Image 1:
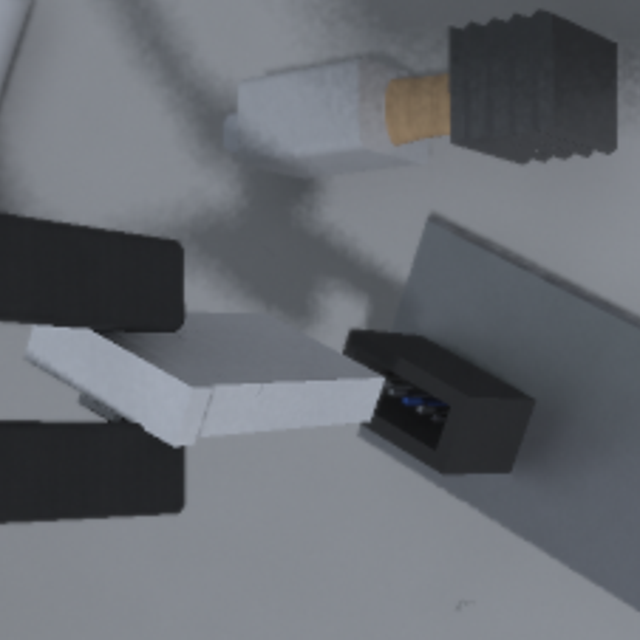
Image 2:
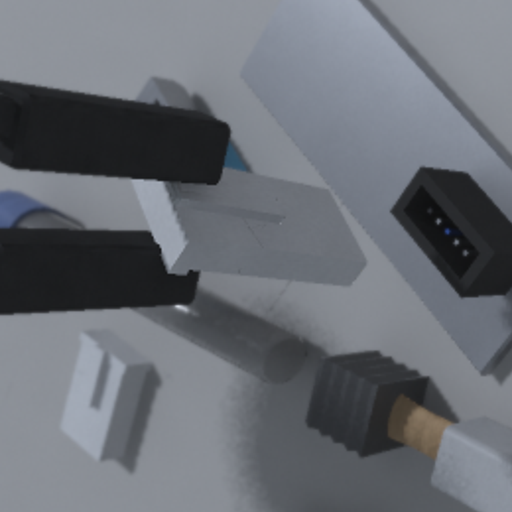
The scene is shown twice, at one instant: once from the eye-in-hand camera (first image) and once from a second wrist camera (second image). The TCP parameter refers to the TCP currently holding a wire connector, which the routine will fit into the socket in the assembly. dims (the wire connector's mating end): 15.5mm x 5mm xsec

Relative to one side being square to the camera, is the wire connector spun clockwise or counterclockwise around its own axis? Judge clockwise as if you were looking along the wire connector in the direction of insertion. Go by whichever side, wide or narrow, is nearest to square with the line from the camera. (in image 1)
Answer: Clockwise
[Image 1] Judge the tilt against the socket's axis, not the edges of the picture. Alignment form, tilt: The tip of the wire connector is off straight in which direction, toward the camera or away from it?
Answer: The tip is off straight by 9° away from the camera.
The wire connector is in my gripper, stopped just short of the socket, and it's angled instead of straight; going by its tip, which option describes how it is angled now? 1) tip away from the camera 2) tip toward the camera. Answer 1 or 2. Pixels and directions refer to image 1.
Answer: 1
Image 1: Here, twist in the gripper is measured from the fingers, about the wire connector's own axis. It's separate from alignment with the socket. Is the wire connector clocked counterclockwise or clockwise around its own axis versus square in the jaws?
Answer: Clockwise
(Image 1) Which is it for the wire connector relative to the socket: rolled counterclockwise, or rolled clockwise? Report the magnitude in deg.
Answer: Clockwise, 2 degrees
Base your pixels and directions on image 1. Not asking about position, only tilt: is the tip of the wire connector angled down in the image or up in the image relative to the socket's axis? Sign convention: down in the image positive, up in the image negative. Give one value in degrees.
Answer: -4
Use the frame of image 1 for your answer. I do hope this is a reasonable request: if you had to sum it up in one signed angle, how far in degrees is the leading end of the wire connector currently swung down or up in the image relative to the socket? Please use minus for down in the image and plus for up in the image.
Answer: +4°
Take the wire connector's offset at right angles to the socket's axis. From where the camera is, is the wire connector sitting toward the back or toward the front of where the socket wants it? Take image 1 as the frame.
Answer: front
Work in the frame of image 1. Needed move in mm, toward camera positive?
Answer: -4.8 mm
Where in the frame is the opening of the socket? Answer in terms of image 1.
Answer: [395, 400]
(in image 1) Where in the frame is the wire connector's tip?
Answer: [320, 367]
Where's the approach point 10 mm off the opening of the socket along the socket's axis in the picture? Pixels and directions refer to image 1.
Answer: [321, 397]
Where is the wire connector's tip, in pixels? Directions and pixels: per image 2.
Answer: [341, 237]
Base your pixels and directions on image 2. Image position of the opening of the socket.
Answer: [440, 231]
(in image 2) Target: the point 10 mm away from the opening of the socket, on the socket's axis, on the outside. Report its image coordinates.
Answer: [392, 229]
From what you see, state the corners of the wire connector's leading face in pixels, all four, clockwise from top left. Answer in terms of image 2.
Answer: [330, 189], [370, 262], [351, 287], [313, 213]
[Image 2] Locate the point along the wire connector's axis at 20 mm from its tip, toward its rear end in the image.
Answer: [197, 214]
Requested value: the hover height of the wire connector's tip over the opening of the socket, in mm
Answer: 14.2 mm
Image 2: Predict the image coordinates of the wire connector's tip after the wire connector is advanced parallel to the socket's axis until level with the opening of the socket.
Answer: [413, 239]
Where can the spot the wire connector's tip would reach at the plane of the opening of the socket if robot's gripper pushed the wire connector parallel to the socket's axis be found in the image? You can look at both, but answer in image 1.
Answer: [427, 374]
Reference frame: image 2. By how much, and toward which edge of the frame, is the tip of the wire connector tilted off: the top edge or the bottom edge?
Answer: 7° toward the bottom edge
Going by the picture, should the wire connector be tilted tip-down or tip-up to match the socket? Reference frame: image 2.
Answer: tip-up
